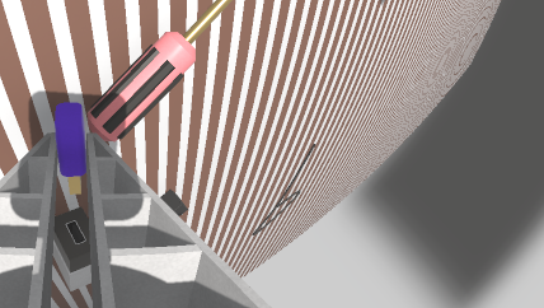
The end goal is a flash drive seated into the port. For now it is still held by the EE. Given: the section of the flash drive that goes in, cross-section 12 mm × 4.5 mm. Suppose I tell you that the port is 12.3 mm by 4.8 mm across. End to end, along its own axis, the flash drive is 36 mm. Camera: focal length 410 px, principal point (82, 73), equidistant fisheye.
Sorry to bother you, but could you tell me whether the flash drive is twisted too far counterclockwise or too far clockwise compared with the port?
Clockwise
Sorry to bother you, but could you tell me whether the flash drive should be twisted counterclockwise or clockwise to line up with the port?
Counterclockwise
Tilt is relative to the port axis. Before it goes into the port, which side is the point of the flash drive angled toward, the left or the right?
It's angled toward the right.
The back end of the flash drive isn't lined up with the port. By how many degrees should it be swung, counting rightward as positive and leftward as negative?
+3°
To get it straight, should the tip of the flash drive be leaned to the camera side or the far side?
Lean it 5° to the far side.
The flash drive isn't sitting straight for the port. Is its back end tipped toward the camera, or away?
Away
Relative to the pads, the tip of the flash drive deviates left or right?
right
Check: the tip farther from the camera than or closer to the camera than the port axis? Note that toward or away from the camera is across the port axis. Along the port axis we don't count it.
closer
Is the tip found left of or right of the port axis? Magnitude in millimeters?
0.6 mm right
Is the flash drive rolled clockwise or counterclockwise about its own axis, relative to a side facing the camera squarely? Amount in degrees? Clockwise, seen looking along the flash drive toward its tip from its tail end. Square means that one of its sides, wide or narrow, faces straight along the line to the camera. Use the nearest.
5° clockwise
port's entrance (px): (75, 232)
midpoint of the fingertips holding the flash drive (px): (72, 145)
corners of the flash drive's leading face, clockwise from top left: (70, 172), (81, 171), (81, 194), (69, 194)
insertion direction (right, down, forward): [0.00, 0.77, 0.63]
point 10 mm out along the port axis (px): (75, 222)
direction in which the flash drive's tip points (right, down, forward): [0.05, 0.82, 0.57]
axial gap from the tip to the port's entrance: 44.1 mm
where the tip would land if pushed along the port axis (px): (77, 234)
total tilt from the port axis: 5°
